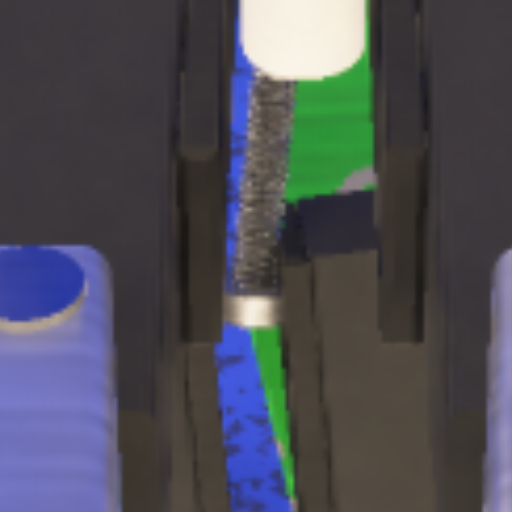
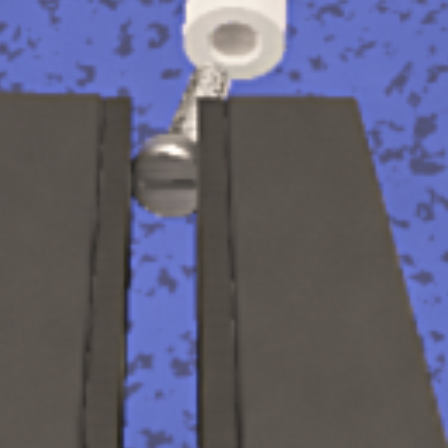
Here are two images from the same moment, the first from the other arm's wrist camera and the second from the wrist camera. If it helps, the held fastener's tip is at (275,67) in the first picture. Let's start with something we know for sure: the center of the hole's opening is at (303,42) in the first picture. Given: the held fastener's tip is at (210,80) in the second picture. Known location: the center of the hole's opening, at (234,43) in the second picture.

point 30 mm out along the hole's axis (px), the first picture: (305,413)
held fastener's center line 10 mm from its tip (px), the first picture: (259,220)
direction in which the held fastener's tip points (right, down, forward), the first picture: [0.10, -0.98, -0.20]
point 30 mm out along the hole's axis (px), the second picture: (215,359)
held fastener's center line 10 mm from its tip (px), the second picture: (184,143)
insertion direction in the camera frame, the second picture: [0.06, -0.73, 0.68]
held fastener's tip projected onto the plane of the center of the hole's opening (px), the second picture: (212,55)
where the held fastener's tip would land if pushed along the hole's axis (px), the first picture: (275,31)
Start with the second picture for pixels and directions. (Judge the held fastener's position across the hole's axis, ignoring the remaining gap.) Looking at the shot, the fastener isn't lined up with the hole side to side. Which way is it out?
Left
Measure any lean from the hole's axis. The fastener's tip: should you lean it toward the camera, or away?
toward
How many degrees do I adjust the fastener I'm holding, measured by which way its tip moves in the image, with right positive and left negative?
-8°
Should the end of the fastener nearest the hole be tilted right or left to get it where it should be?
left
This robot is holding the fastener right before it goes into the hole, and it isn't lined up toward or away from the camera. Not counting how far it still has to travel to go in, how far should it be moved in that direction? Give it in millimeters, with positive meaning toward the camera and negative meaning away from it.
+1 mm
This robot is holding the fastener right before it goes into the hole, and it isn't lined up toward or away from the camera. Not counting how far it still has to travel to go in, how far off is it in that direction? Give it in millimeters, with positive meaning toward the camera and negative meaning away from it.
-1 mm
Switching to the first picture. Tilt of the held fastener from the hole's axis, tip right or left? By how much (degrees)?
6° right
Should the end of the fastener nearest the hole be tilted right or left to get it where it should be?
left
